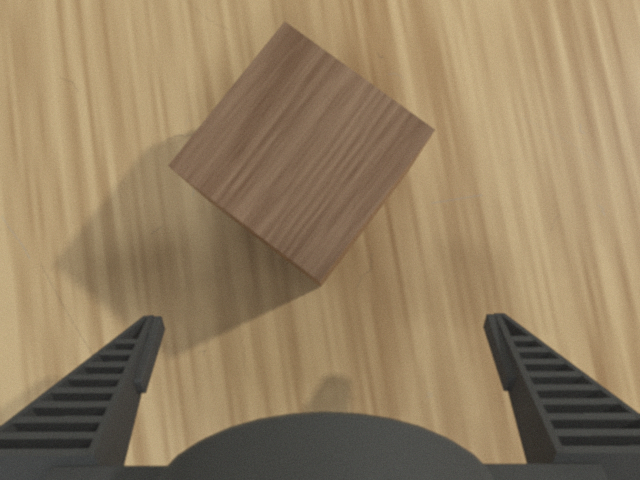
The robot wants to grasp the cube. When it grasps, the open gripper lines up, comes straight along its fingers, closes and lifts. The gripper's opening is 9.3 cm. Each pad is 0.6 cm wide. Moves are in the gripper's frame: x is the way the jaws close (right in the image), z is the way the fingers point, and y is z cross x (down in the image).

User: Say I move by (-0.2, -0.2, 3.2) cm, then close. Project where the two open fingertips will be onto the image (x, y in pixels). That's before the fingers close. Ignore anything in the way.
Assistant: (179, 246) and (457, 244)

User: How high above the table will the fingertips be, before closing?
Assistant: 2.5 cm

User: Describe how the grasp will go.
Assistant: It slips out as the fingers close.

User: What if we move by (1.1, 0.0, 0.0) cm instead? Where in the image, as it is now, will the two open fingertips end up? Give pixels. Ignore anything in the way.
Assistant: (200, 322) and (521, 320)

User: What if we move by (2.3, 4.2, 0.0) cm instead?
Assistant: (256, 407) and (530, 405)

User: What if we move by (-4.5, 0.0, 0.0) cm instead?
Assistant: (8, 323) and (327, 320)

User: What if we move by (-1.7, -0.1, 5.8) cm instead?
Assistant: (155, 206) and (402, 204)

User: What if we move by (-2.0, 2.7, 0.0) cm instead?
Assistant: (119, 379) and (408, 377)

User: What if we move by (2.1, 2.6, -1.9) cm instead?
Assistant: (236, 429) and (553, 428)

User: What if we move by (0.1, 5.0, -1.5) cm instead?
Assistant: (186, 459) and (471, 458)
